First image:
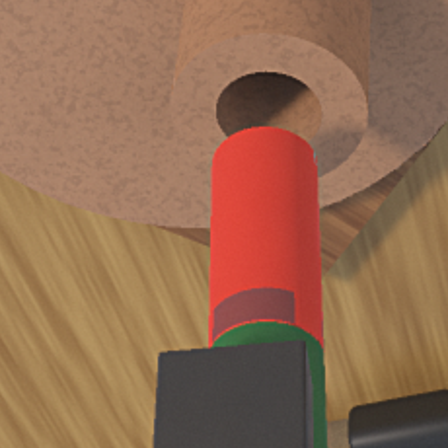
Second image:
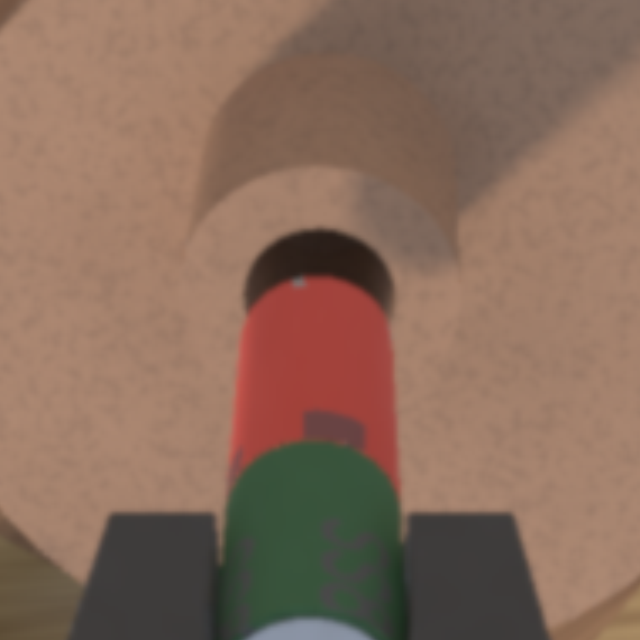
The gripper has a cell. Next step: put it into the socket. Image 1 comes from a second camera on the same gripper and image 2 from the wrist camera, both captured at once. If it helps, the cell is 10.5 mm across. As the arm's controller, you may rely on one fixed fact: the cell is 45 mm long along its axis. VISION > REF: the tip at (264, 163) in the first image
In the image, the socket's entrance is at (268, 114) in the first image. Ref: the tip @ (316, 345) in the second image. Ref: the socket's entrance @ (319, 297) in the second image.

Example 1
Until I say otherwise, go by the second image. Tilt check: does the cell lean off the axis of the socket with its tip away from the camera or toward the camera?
Away
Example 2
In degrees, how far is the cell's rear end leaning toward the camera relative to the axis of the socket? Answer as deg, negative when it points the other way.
4
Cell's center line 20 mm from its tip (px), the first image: (265, 318)
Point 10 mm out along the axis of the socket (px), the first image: (262, 183)
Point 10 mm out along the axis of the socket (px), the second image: (315, 364)
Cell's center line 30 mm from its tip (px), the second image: (312, 563)
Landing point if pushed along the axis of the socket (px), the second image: (319, 297)
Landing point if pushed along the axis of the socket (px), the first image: (268, 114)
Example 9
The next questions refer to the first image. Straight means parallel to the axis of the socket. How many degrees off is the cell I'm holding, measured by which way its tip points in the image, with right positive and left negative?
-4°
